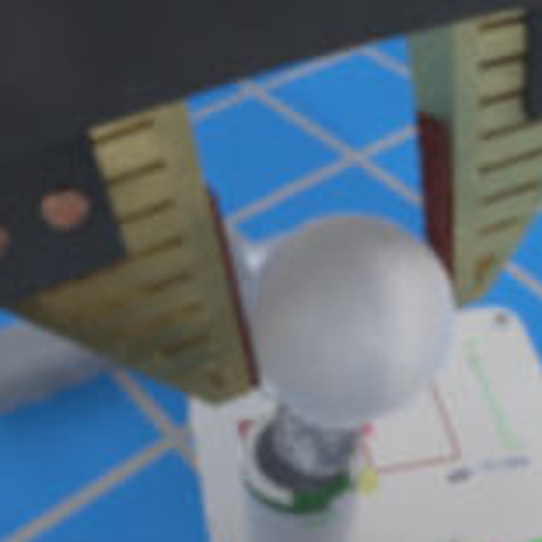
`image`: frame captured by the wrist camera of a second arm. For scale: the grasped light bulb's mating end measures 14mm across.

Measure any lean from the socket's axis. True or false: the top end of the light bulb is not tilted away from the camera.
True

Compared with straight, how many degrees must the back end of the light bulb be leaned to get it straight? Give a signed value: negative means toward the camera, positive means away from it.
+3.8°

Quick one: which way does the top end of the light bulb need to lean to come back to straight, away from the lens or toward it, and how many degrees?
Away from the lens, 3.8°

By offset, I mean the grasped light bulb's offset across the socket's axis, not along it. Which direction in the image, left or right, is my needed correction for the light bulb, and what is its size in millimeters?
Left, 2 mm

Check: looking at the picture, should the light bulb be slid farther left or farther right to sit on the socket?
Farther left

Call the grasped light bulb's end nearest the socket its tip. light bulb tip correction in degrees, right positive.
6.5

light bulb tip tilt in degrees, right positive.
-6.5

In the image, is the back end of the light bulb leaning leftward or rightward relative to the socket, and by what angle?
Rightward, 6.5°
